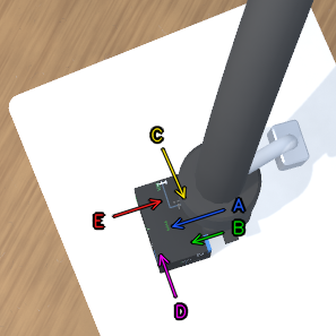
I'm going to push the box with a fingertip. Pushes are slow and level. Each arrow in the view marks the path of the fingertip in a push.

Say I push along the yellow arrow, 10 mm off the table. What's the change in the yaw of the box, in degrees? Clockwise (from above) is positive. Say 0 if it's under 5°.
6
